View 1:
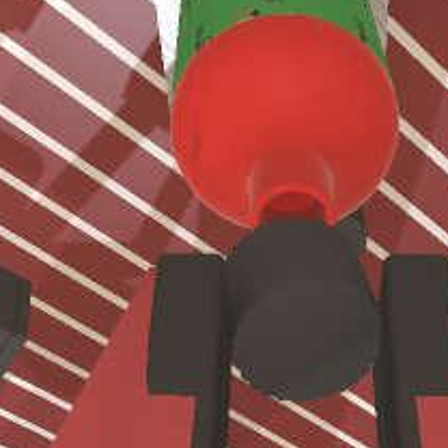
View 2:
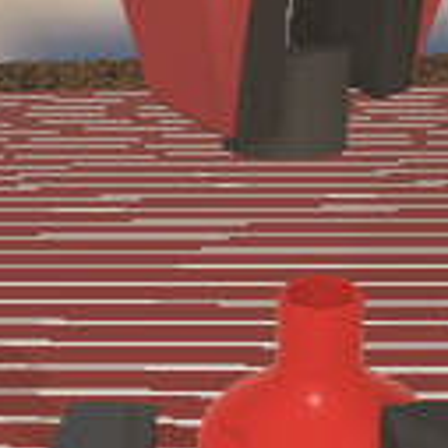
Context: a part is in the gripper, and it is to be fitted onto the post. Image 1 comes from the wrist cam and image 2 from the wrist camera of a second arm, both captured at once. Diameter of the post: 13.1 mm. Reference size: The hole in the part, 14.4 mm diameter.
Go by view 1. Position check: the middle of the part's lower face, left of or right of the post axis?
Left
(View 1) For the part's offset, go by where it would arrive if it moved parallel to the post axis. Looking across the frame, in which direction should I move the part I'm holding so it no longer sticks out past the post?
To the right.
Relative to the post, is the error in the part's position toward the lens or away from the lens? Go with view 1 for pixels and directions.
Toward the lens
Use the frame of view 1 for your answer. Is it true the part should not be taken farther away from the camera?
No
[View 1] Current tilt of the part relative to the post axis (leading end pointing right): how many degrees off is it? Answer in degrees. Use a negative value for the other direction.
-6
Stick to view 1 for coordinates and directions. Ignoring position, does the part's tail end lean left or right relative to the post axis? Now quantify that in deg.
6° right
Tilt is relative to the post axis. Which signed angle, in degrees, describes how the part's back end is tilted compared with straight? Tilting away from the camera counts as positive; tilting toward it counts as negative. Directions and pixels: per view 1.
-4°
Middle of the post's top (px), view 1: (293, 221)
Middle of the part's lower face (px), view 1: (291, 278)
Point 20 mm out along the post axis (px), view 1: (301, 307)
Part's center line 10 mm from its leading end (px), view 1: (303, 324)
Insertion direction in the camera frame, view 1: [-0.06, -0.69, 0.72]
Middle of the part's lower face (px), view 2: (284, 147)
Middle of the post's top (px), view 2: (320, 293)
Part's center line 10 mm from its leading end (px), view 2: (285, 78)
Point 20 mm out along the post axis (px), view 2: (322, 166)
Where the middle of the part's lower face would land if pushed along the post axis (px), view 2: (285, 283)
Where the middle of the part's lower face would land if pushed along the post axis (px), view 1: (283, 186)
